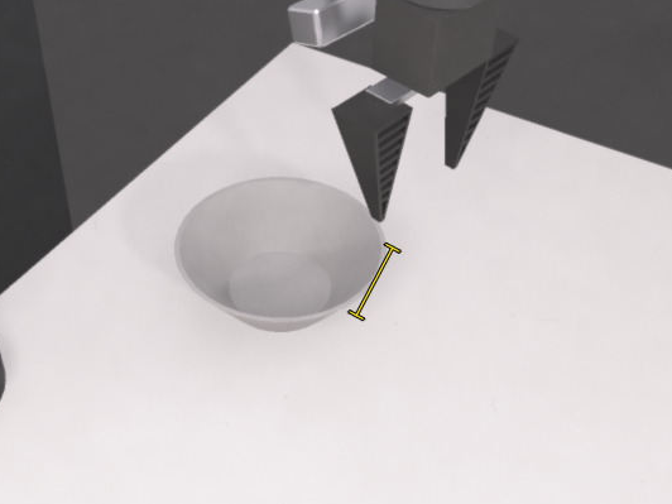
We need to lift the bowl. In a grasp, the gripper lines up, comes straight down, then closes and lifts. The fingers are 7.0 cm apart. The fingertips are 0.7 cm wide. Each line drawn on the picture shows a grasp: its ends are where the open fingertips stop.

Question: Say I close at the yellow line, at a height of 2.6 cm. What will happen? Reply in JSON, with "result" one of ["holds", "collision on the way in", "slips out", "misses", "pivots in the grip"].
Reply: {"result": "collision on the way in"}
